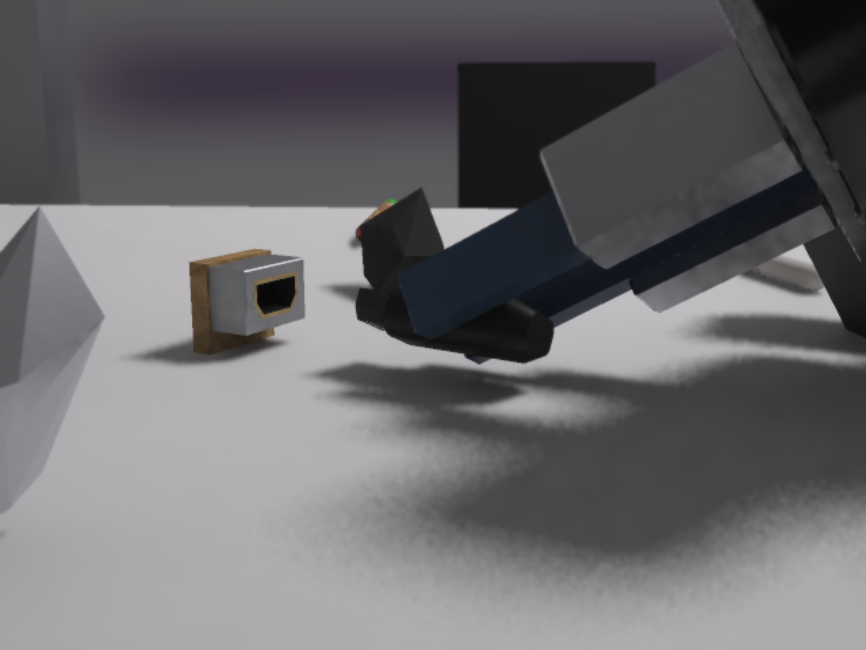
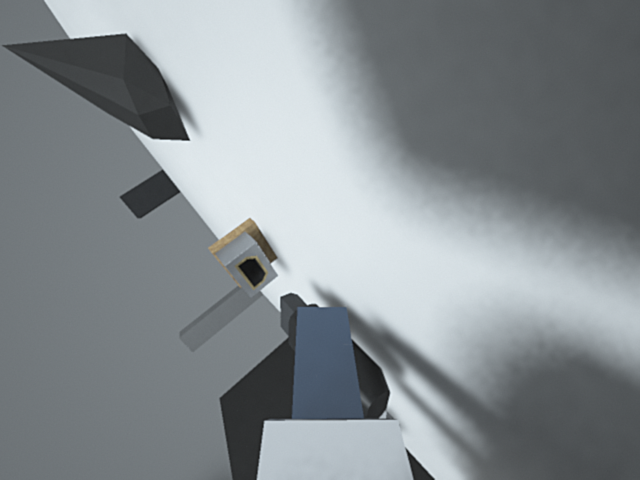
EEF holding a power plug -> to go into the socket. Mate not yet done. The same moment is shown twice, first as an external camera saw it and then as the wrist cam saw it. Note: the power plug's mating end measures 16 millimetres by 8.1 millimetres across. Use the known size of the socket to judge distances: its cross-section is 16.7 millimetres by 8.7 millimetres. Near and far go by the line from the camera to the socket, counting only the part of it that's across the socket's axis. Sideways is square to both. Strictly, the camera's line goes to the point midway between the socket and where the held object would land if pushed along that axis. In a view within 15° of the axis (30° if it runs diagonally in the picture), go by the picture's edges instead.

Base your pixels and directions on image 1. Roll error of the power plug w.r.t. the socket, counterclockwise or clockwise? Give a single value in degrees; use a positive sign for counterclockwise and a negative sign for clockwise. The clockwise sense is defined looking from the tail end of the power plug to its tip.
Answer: -25.6

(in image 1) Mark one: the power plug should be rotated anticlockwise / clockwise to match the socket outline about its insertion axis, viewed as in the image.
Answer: anticlockwise

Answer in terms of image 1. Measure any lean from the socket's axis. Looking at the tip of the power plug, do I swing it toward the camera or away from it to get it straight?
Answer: Toward

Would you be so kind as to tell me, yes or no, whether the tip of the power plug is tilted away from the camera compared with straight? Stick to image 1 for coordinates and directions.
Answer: Yes

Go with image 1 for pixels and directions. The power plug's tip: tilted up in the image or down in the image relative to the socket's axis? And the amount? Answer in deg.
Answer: up, 0.8°

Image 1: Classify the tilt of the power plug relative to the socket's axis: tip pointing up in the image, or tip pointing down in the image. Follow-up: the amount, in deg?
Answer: up, 0.8°

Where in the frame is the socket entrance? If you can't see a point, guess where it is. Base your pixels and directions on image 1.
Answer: (276,295)

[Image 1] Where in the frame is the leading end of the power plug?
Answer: (372,310)

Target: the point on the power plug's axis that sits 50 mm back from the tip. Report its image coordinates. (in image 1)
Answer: (535,334)

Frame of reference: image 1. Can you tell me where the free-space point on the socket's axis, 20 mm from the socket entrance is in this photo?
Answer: (333,302)

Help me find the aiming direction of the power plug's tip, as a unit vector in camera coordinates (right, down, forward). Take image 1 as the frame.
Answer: [-0.82, -0.12, 0.56]

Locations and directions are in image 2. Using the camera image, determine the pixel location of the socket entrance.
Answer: (253,271)

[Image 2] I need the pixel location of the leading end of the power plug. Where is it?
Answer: (288,308)

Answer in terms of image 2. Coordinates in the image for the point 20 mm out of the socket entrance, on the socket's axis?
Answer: (272,292)

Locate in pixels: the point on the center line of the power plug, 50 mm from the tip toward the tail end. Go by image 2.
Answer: (374,404)

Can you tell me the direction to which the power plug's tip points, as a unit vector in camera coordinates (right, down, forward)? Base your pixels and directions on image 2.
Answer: [-0.58, -0.42, 0.70]

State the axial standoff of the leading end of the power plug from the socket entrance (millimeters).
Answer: 32.7 mm

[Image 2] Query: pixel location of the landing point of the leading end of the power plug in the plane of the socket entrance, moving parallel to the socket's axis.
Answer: (254,270)

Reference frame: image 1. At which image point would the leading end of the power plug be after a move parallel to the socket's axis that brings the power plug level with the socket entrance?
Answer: (276,298)
